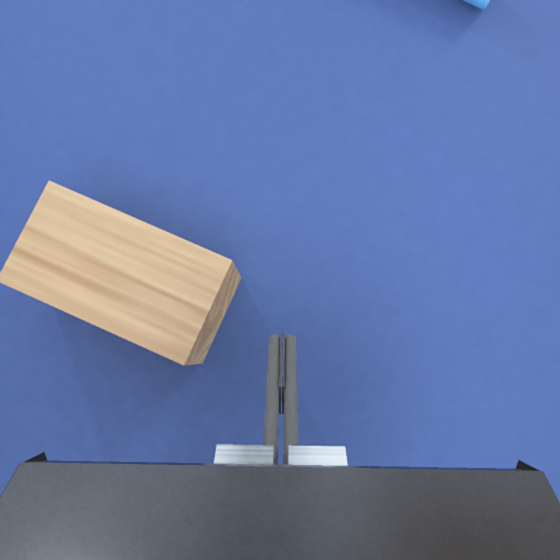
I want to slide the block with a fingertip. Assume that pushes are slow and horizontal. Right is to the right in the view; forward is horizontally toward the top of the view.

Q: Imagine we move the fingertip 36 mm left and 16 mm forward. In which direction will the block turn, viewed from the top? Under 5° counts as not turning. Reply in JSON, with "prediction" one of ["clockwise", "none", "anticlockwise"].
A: {"prediction": "none"}
